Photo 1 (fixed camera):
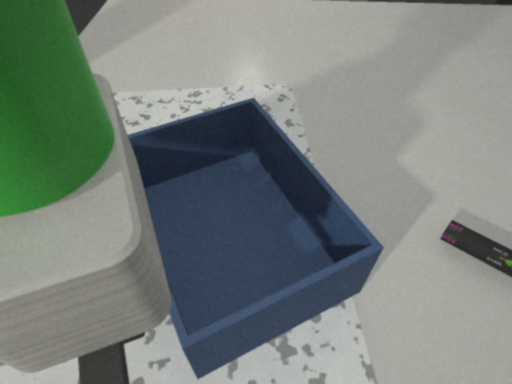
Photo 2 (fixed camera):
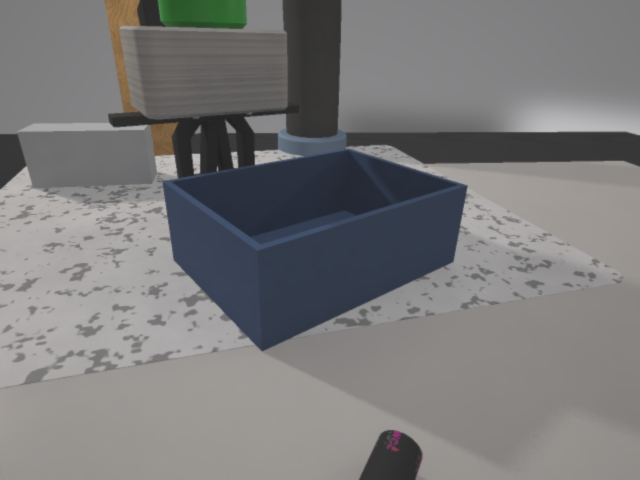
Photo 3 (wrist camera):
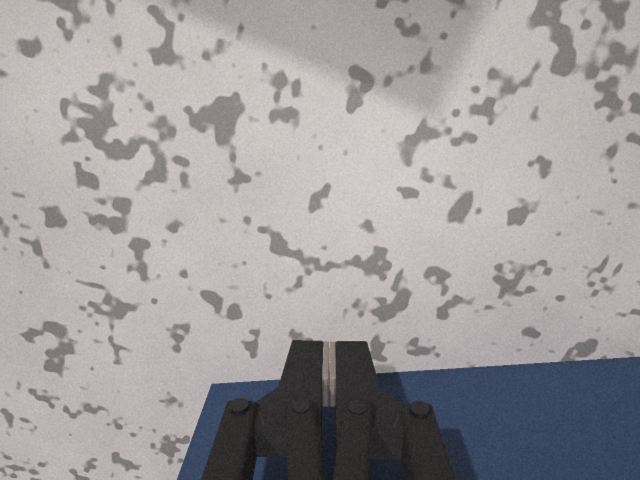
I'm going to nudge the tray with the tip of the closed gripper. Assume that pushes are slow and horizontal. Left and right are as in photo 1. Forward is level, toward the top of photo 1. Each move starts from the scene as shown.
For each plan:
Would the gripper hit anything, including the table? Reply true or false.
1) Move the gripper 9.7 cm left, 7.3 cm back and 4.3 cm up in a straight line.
false
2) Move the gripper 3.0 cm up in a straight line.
false
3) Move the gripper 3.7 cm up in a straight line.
false
